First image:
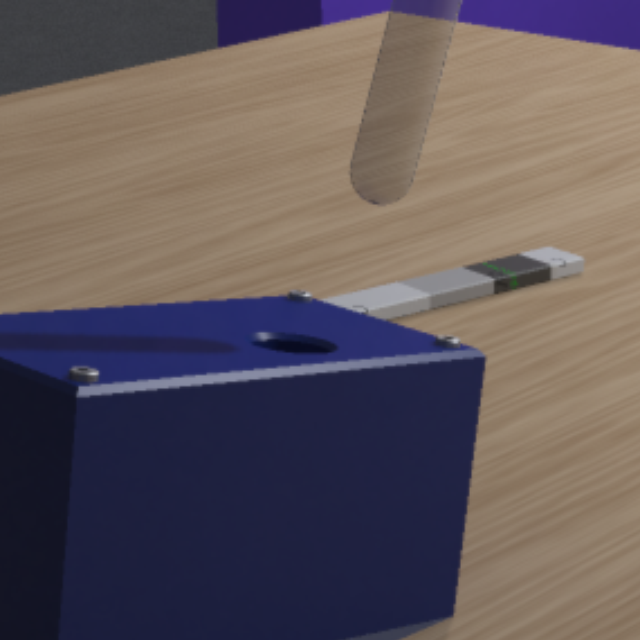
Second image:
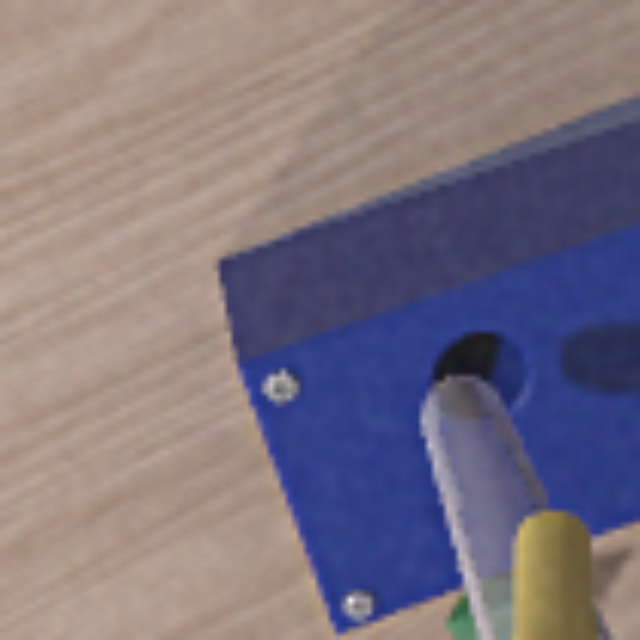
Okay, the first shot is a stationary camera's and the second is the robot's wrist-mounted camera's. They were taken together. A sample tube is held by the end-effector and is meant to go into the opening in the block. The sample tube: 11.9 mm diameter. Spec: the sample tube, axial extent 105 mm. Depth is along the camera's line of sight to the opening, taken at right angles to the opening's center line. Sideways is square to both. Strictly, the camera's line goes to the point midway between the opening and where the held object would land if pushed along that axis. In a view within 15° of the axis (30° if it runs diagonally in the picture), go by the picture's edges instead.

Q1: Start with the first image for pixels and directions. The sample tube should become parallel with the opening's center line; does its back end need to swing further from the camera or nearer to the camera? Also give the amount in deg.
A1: 3° further

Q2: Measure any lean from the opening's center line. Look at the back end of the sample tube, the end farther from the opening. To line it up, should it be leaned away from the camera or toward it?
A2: Away

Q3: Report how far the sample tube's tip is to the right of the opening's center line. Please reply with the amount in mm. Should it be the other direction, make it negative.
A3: 12.5

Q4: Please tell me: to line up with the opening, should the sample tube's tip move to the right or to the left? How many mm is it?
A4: 12.5 mm left

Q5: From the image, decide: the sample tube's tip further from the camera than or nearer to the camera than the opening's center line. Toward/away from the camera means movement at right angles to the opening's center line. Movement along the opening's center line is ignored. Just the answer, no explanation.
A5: nearer

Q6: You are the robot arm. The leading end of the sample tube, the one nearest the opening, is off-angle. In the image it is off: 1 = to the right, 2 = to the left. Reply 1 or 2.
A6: 2

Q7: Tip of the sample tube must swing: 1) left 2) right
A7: 2
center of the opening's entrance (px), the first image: [291, 343]
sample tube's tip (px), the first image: [373, 202]
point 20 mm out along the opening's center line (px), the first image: [302, 237]
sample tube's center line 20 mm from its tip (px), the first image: [401, 97]
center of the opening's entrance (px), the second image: [483, 378]
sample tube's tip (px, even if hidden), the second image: [459, 406]
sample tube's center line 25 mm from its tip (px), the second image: [479, 461]
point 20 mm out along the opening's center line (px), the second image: [511, 427]
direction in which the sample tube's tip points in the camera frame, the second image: [-0.15, -0.21, 0.97]
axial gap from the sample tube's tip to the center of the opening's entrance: 28.2 mm
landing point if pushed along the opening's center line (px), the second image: [423, 338]
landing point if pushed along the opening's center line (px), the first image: [357, 352]

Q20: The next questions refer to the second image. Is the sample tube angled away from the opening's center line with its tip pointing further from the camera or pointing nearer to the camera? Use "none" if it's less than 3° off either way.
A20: further
